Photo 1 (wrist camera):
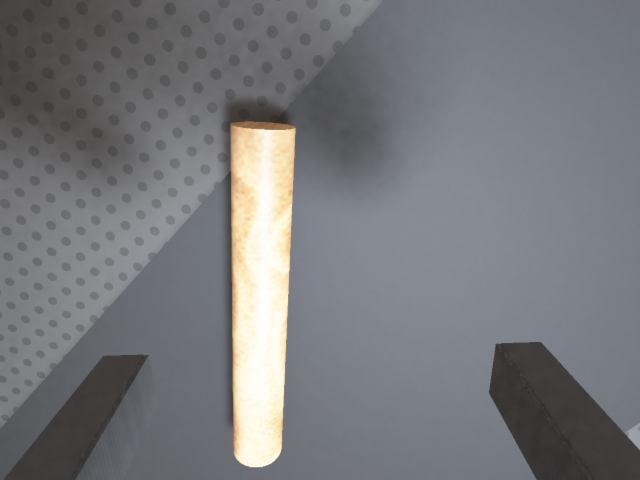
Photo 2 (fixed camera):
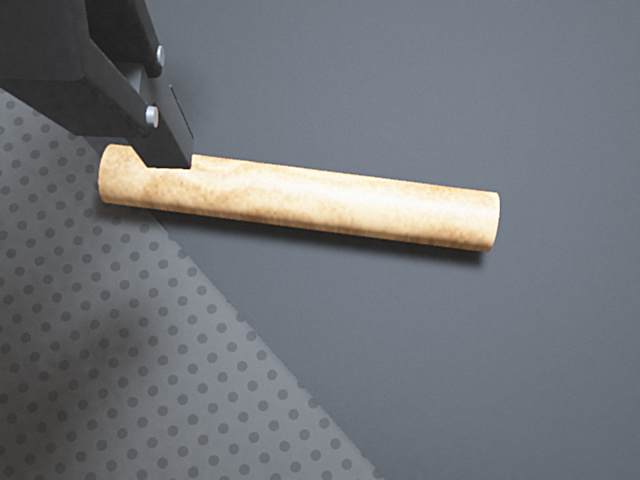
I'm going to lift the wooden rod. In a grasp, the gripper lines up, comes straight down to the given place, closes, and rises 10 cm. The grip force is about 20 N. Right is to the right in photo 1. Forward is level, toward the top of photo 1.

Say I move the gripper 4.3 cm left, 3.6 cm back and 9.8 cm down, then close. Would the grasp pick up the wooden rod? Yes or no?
Yes
